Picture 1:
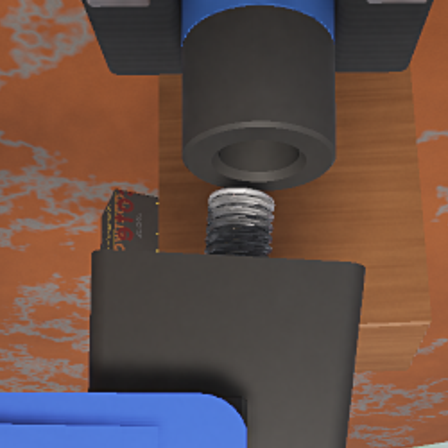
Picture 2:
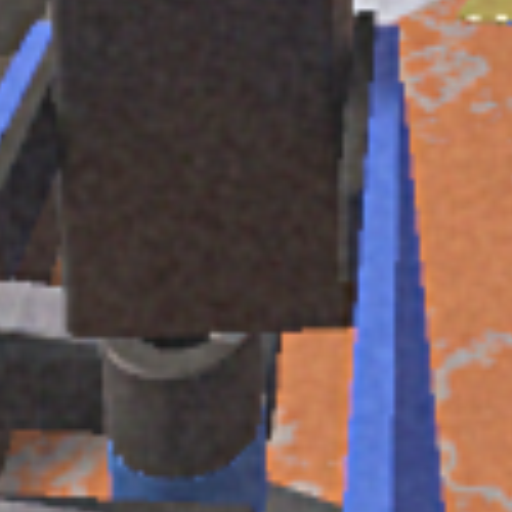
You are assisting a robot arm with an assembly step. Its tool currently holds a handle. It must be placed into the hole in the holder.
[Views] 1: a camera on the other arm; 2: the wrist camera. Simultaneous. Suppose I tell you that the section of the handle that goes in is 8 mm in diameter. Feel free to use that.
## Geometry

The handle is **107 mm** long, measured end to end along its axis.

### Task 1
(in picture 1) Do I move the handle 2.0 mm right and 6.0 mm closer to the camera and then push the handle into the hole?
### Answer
No. Swing the handle's tail end 4° right, pivoting on its tip. Then make that move, and guide it straight in.
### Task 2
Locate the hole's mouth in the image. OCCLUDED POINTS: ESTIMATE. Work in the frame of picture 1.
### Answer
x=259, y=162
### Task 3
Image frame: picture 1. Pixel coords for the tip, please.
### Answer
x=241, y=199
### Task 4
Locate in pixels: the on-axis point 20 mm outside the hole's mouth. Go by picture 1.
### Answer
x=260, y=342
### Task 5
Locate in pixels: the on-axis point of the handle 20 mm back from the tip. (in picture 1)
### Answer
x=229, y=368
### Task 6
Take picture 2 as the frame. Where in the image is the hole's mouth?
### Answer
x=181, y=313
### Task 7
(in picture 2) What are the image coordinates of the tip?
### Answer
x=234, y=312
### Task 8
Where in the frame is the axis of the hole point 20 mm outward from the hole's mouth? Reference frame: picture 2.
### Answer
x=172, y=144
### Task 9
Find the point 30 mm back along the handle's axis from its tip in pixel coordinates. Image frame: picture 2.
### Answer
x=217, y=64
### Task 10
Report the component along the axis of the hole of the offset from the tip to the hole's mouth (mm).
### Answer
1.8 mm
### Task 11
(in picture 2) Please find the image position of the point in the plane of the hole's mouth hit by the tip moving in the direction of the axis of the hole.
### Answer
x=235, y=327
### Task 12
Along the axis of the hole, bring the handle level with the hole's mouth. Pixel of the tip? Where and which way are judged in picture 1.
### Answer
x=241, y=184
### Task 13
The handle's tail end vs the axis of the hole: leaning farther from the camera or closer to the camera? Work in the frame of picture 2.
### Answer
closer
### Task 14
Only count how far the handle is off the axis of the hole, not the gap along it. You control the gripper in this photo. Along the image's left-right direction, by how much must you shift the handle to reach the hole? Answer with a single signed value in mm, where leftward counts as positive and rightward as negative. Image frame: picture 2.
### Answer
+5.5 mm
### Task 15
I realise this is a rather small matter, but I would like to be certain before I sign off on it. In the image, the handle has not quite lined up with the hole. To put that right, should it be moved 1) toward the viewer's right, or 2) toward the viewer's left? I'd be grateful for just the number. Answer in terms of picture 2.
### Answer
2
